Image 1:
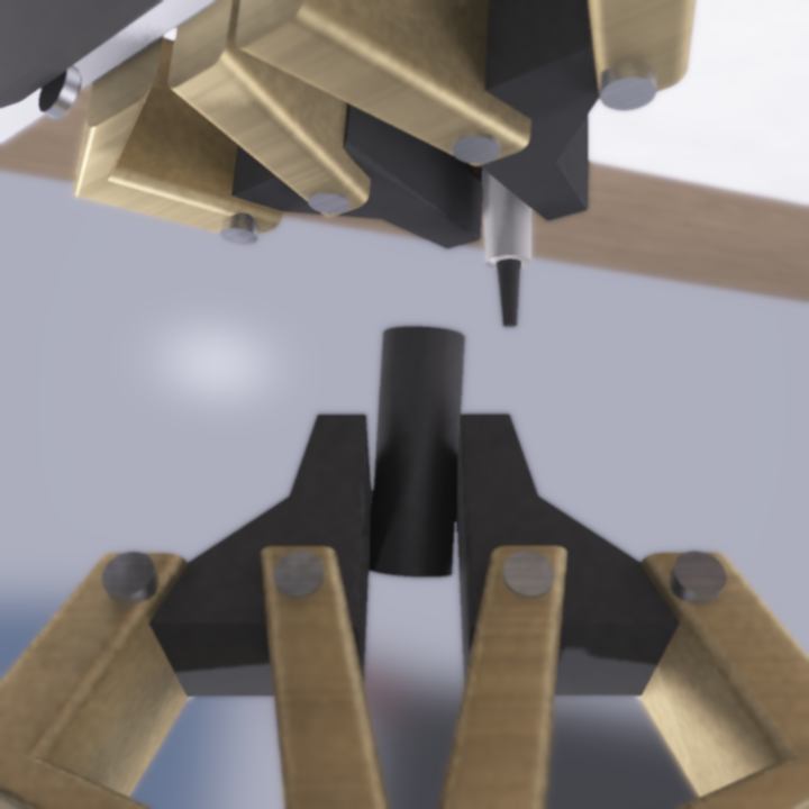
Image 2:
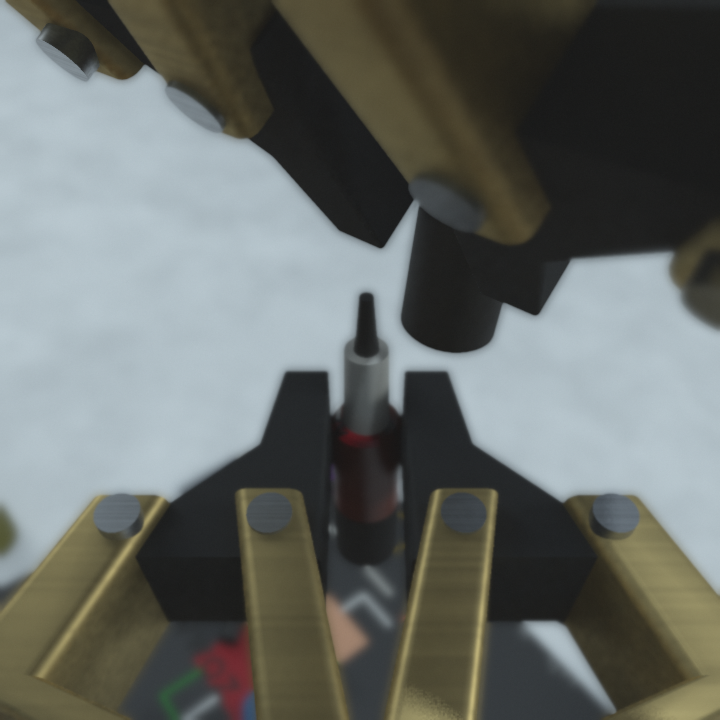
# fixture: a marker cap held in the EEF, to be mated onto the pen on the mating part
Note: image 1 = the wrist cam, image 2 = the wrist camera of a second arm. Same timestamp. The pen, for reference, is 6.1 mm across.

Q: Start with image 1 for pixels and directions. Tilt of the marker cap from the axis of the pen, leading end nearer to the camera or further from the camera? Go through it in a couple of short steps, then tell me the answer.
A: Leading end at (424, 332)
20 mm back along its center line: (414, 501)
If it were straight, that would be at (424, 501)
The difference has a component of 1.1 px further from the camera
At about 0.67 px/mm, that's 1.1 / 0.67 = 1.6 mm
Its tail end leans asin(1.6 / 20) = 5° that way, so its leading end points nearer to the camera
Final answer: nearer

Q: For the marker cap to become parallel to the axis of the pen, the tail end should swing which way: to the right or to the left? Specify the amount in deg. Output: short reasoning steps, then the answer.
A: Leading end at (424, 332)
20 mm back along its center line: (414, 501)
If it were straight, that would be at (424, 501)
The difference has a component of 11.3 px to the left
At about 8.6 px/mm, that's 11.3 / 8.6 = 1.3 mm
Its tail end leans asin(1.3 / 20) = 4° that way, so its leading end points to the right
Final answer: 4 degrees right
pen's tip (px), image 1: (510, 325)
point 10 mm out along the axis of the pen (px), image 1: (511, 408)
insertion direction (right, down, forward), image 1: [0.00, -0.99, 0.17]
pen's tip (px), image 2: (366, 296)
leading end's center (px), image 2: (447, 325)
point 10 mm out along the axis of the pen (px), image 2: (366, 216)
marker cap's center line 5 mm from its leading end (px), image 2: (455, 285)
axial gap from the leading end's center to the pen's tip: 0.7 mm
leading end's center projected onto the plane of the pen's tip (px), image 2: (446, 329)
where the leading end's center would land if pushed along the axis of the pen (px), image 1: (424, 327)

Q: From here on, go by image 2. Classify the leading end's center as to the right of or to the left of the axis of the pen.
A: right

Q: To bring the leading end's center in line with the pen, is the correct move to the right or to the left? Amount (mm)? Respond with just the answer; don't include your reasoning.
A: 8.7 mm left
